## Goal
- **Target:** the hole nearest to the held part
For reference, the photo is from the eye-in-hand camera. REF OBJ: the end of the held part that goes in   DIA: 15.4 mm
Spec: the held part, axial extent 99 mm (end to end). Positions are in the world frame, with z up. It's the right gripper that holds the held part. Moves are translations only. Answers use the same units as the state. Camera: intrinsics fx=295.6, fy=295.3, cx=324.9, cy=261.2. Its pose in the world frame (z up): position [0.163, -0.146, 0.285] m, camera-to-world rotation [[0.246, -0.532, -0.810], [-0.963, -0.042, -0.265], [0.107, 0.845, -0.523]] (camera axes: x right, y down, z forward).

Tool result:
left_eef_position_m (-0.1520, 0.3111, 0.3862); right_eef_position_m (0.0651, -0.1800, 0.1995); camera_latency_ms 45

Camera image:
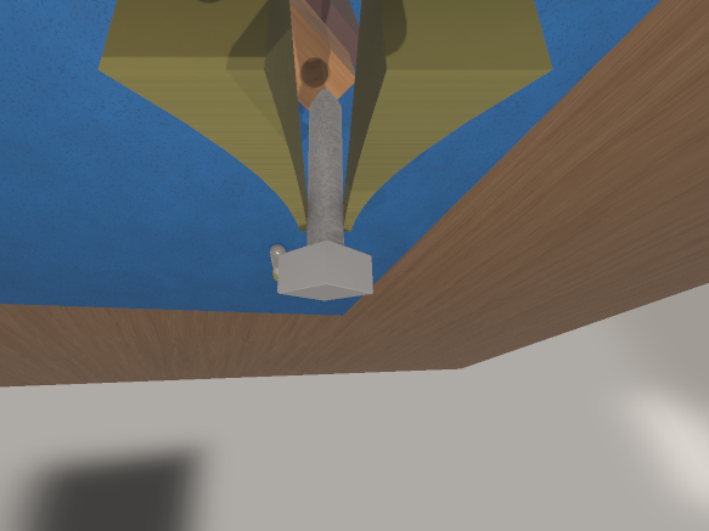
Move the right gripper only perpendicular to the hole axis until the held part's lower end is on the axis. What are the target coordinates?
(0.0571, -0.1799, 0.1995)

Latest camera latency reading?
45 ms
